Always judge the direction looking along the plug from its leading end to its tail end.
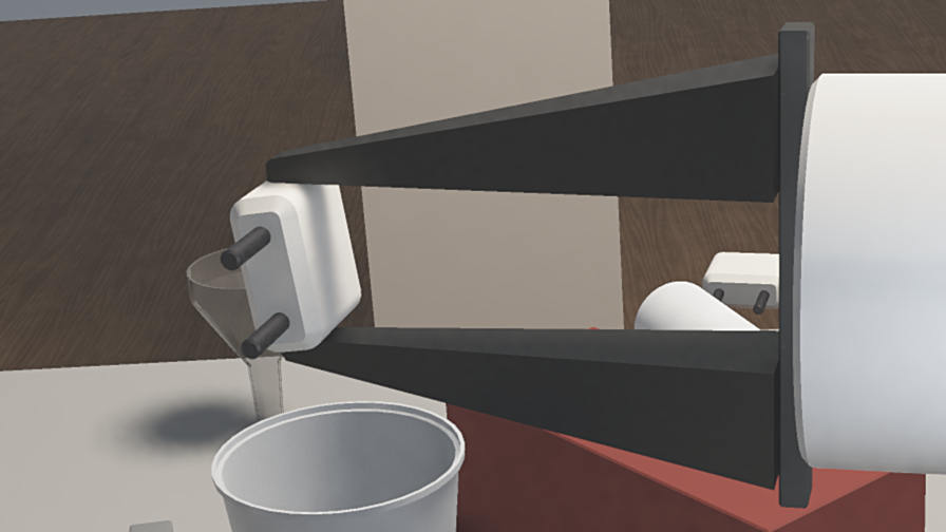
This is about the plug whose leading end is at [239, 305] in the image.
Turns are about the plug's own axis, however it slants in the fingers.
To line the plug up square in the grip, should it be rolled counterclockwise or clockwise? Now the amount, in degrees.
clockwise, 7.7°
